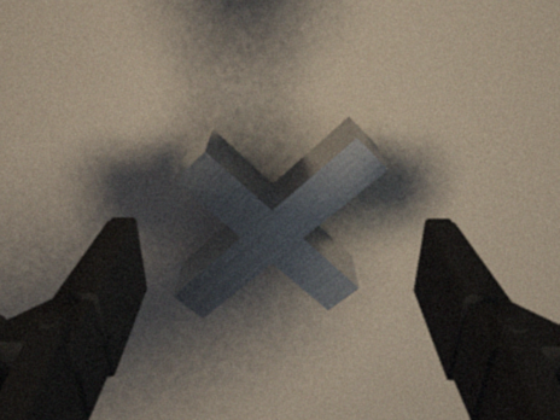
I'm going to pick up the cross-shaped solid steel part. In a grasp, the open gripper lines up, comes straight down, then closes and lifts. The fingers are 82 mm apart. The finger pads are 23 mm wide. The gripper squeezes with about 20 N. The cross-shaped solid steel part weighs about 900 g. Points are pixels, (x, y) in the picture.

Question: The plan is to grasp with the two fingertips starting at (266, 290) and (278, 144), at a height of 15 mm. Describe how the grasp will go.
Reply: It's held firmly, and lifts cleanly.
